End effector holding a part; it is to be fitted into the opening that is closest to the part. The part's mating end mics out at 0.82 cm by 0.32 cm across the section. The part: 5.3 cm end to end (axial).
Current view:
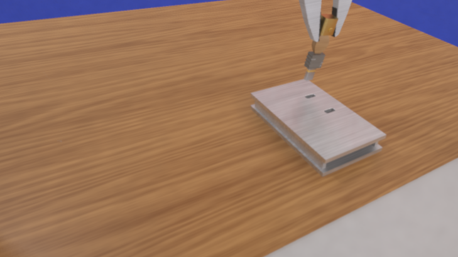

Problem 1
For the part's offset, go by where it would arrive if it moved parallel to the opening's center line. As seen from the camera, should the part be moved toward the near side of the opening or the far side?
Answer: near

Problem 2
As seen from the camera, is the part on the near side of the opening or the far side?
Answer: far

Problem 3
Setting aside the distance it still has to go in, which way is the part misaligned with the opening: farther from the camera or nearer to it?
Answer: Farther

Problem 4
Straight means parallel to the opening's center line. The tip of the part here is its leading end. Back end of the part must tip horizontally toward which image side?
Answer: Left

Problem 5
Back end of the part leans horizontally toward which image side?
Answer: Right

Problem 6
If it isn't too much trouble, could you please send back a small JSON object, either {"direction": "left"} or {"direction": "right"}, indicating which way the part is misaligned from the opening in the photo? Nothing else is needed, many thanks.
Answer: {"direction": "left"}

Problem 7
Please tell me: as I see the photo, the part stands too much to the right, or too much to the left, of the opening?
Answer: Too much to the left

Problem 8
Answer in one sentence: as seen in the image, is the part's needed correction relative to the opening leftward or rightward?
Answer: Its needed correction is rightward.
